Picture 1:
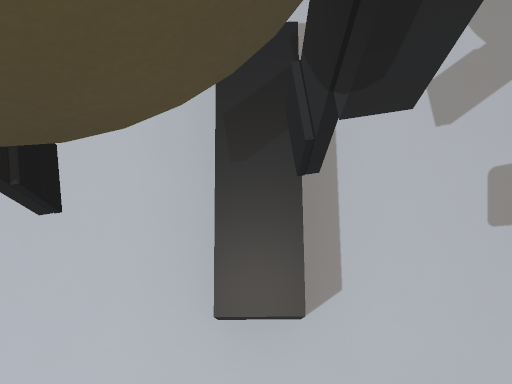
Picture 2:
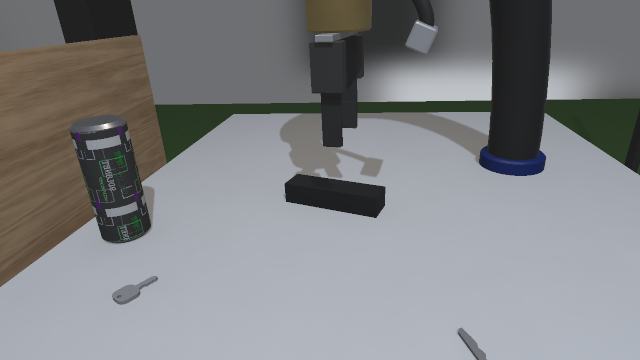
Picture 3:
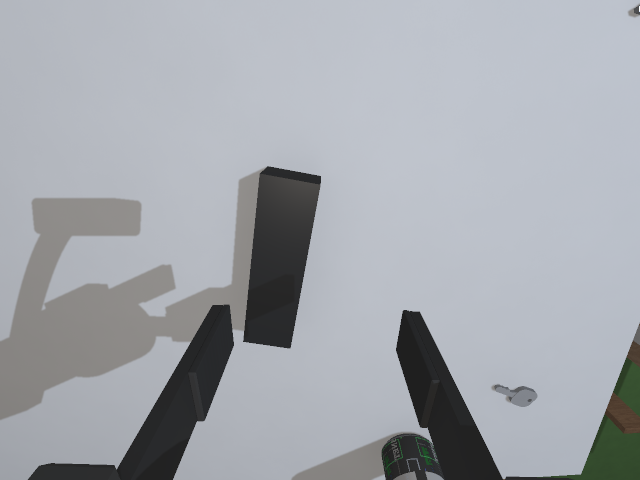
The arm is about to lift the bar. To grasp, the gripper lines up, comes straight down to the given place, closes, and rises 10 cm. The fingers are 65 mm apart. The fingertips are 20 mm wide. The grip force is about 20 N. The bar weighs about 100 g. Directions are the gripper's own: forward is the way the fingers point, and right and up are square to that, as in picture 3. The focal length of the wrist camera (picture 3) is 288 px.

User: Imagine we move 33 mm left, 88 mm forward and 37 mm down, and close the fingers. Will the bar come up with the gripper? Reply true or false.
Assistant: true
